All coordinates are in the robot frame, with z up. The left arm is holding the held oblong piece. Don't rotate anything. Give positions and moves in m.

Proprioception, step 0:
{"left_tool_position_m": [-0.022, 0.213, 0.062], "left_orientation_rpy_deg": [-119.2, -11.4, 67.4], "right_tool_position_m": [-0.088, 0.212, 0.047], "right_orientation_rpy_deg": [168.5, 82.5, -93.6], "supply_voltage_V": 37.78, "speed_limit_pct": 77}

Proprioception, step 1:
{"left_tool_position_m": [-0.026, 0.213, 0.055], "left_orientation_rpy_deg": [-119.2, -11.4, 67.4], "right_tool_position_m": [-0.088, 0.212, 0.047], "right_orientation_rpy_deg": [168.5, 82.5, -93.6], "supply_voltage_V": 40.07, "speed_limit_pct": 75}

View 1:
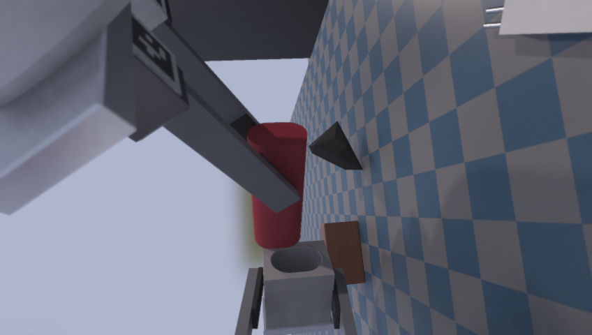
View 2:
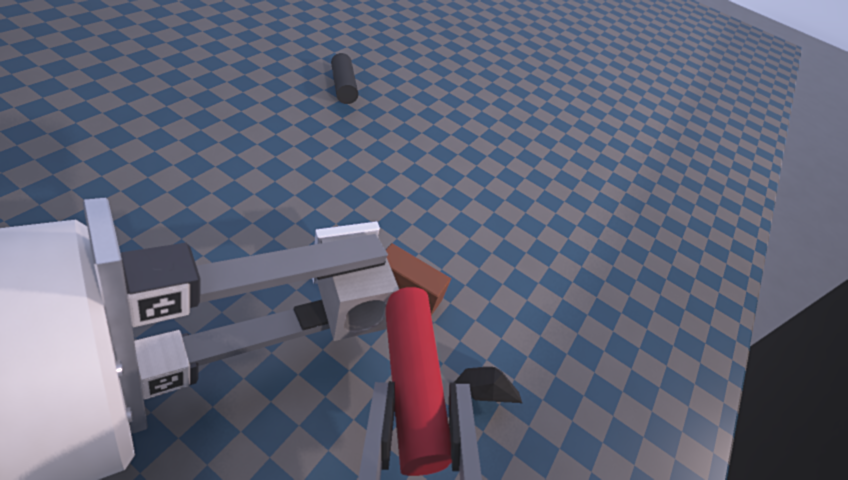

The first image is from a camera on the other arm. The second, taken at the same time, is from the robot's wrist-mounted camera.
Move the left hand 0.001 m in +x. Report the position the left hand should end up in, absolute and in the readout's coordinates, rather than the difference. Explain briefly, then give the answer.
Now at [-0.026, 0.213, 0.055]
Move by [0.001, 0.000, 0.000]
x: -0.026 + 0.001 = -0.025
y: 0.213 + 0.000 = 0.213
z: 0.055 + 0.000 = 0.055
So: [-0.025, 0.213, 0.055]
